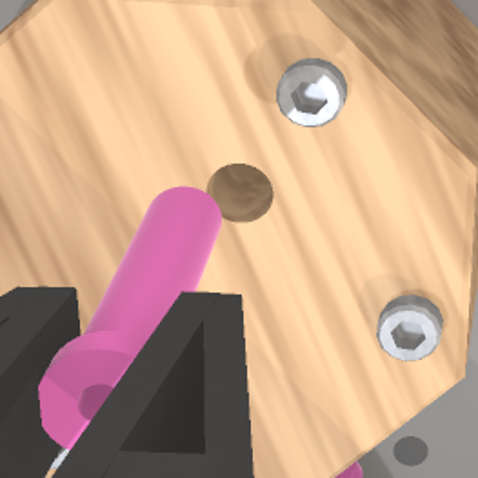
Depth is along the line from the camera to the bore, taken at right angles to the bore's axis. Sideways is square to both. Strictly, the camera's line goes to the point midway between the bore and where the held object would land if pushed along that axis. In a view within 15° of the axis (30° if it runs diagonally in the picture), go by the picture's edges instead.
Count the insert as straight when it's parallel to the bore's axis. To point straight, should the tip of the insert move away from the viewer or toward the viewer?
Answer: toward
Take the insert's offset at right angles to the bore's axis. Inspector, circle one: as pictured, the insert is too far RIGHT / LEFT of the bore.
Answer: Left
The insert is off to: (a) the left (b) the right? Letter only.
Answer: a
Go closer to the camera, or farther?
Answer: Farther.
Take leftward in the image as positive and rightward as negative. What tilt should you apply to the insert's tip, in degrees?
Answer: -3.0°
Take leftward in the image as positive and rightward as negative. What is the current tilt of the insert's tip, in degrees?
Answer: 3.0°
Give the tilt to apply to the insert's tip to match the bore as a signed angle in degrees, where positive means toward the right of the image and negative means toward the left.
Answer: +3.0°
